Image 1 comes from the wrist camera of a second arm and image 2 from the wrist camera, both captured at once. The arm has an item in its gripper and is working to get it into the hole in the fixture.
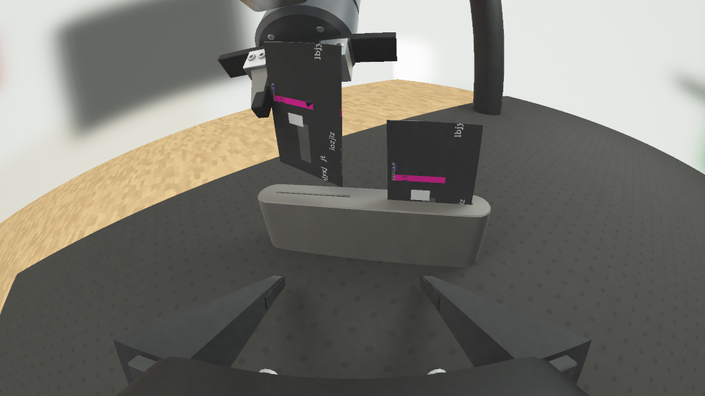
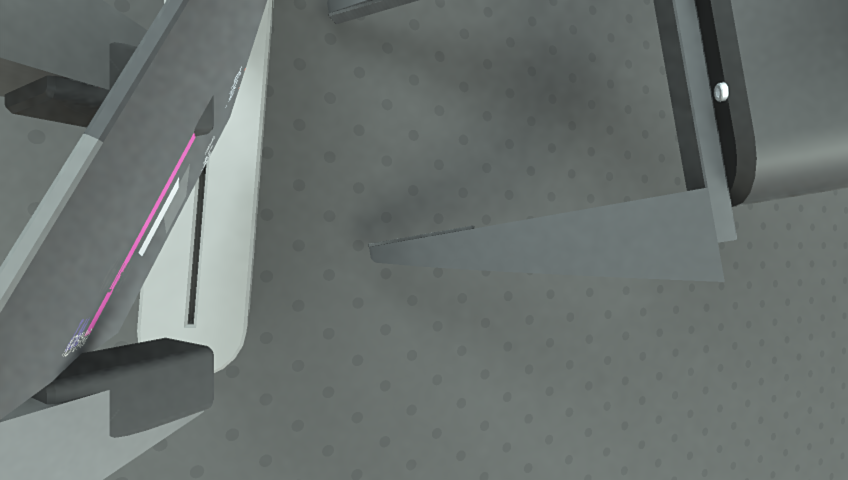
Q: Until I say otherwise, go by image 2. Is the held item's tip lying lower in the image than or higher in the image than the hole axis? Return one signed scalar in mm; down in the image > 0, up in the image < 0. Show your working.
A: Leading end at x=176, y=216, hole at x=198, y=219
Gap along the axis ≈ 14.3 mm
Pushed straight in, it lands at x=186, y=218
Its miss has a component of 1.0 px up in the image
Scale that way ≈ 3.89 px/mm
Offset = 1.0 / 3.89 = 0.3 mm
=> -0.3
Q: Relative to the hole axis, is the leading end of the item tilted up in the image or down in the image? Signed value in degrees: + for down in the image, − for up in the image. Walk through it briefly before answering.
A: Leading end at x=176, y=216
50 mm back along its center line: x=177, y=158
If it were straight, that would be at x=101, y=198
The difference has a component of 44.0 px up in the image
At about 8.12 px/mm, that's 44.0 / 8.12 = 5.4 mm
Its rear end leans asin(5.4 / 50) = 6° that way, so its leading end points down in the image
=> 6
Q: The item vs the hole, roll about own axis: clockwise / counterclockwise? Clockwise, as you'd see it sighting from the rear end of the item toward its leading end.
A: clockwise
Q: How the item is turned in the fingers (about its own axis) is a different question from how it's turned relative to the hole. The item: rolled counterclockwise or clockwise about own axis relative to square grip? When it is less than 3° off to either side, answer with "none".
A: clockwise
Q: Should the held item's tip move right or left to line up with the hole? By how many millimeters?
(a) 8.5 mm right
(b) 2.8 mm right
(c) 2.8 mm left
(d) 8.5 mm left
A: b
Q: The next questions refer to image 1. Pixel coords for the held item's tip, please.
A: x=309, y=173
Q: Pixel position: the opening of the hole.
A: x=310, y=193
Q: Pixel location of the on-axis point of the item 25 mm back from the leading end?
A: x=305, y=141
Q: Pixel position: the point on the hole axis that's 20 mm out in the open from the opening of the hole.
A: x=306, y=167
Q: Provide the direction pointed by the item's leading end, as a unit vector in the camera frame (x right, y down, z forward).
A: [-0.01, 0.74, 0.67]
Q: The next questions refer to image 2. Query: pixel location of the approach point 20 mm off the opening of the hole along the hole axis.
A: x=186, y=216
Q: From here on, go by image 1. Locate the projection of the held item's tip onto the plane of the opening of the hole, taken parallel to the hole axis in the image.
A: x=312, y=191
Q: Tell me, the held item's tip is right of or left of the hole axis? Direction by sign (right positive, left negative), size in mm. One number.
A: 1.3
